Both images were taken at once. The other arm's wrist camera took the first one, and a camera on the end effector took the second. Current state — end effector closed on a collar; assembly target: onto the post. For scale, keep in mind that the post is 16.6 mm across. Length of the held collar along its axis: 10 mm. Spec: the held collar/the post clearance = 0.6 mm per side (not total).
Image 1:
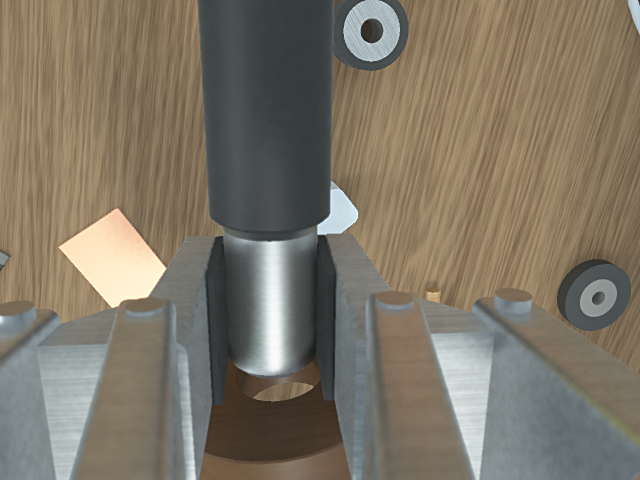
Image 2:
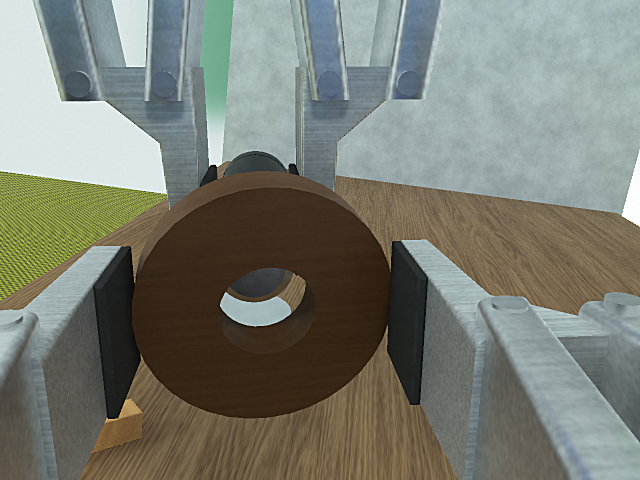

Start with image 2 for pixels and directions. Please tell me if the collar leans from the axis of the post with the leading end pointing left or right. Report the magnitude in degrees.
7° left

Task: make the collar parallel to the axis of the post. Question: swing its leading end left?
No

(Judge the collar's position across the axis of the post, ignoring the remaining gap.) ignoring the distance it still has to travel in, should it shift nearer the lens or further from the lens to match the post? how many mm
nearer the lens, 2 mm

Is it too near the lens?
No

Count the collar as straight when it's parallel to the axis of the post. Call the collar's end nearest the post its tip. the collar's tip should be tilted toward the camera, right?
no

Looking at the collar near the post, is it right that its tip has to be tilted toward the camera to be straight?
No

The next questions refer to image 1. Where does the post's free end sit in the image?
[272, 360]

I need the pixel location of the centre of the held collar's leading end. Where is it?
[280, 370]

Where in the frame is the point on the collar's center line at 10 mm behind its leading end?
[286, 410]

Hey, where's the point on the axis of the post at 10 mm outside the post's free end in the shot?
[273, 404]

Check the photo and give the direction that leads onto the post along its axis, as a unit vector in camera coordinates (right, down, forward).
[0.01, -0.94, -0.35]

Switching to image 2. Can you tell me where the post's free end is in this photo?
[253, 268]

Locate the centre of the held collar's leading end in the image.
[261, 287]

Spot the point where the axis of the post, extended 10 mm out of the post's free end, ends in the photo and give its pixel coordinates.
[253, 288]

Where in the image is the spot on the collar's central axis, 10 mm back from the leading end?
[268, 312]

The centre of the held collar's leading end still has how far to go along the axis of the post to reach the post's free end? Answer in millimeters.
4 mm

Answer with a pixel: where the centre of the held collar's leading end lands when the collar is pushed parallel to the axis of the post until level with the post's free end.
[261, 279]

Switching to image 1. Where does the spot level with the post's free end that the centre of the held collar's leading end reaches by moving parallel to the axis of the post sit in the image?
[279, 353]

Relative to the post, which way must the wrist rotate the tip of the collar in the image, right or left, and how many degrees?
Right, 7 degrees

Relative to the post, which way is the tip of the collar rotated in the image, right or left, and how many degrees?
Left, 7 degrees
